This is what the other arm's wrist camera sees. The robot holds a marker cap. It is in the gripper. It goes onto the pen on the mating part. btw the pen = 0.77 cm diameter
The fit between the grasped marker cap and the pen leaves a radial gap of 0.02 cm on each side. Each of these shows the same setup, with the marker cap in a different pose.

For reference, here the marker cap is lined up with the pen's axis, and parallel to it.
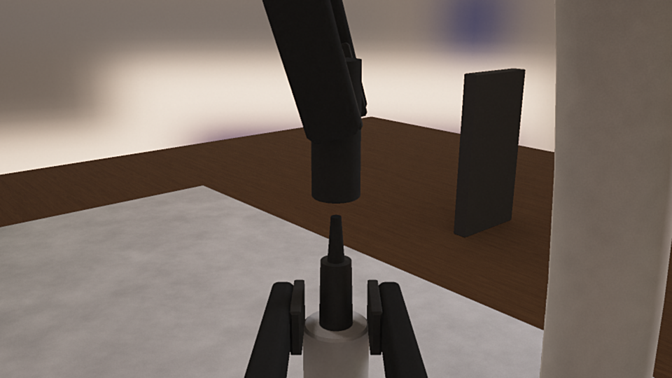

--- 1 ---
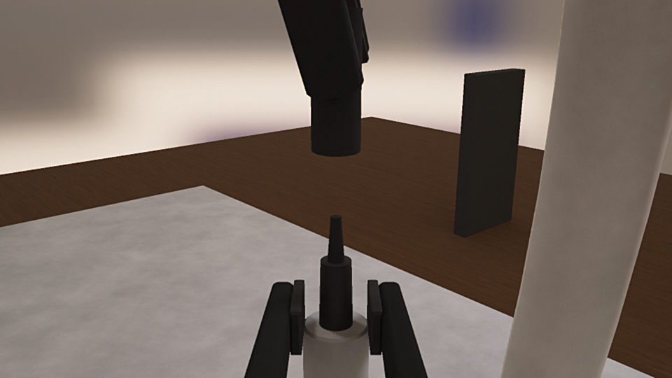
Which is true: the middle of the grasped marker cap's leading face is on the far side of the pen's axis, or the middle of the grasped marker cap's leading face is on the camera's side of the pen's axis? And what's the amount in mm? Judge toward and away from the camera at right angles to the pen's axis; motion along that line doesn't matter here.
0.0 mm
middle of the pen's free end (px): (336, 216)
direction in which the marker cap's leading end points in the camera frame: [0.00, 0.96, 0.29]

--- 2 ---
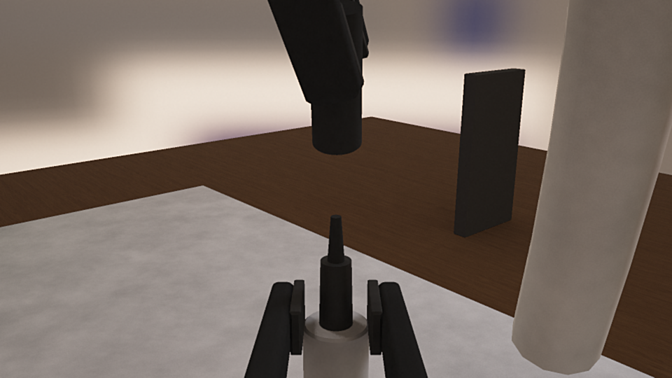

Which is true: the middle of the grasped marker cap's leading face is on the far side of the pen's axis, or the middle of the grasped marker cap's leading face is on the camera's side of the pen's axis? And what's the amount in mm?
far side, 1.4 mm
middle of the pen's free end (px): (336, 216)
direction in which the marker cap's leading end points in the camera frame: [0.01, 0.84, 0.55]
